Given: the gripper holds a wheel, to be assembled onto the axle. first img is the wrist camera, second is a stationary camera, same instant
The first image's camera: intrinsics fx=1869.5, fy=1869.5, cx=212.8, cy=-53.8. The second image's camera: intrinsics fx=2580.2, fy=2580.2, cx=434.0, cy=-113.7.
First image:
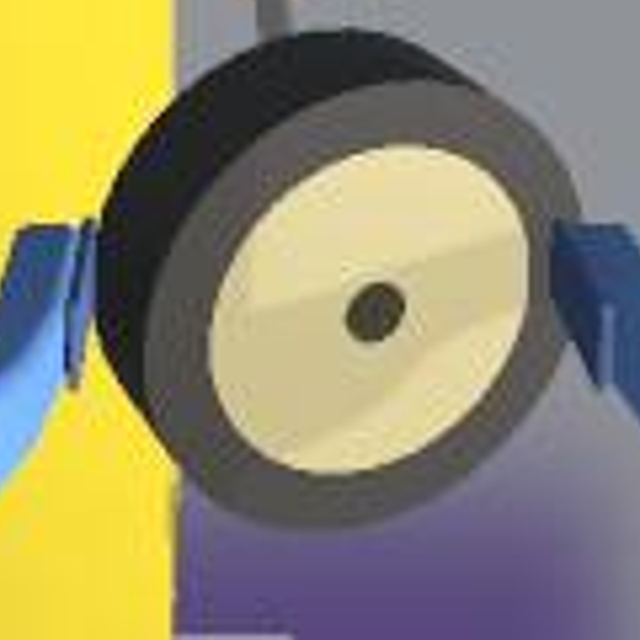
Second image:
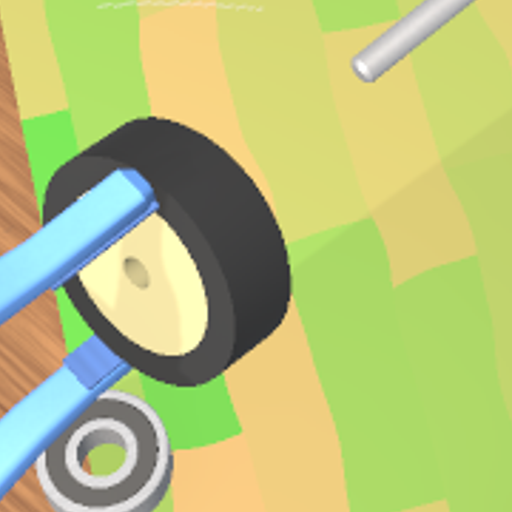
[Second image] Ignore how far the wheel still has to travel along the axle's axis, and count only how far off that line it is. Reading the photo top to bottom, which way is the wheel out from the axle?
Toward the bottom
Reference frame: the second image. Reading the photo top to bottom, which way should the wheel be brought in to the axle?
Toward the top
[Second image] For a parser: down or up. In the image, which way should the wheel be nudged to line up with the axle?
up
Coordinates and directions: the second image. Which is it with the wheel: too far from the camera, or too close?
Too close to the camera, 1 mm.
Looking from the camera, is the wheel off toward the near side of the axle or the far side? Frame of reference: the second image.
Near side
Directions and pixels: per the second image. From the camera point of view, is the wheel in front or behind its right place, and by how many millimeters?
In front, 1 mm
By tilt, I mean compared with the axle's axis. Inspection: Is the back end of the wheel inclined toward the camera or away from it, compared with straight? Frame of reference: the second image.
The back end is inclined 23° toward the camera.
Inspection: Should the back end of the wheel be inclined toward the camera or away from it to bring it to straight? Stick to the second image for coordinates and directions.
The back end should be inclined 23° away from the camera.
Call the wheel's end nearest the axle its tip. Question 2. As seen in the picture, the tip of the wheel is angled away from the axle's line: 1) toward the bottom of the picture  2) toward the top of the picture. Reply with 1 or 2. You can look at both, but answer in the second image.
1
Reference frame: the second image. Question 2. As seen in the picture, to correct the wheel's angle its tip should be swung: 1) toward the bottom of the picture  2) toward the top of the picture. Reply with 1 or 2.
2
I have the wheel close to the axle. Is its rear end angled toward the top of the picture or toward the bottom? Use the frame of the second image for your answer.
Top
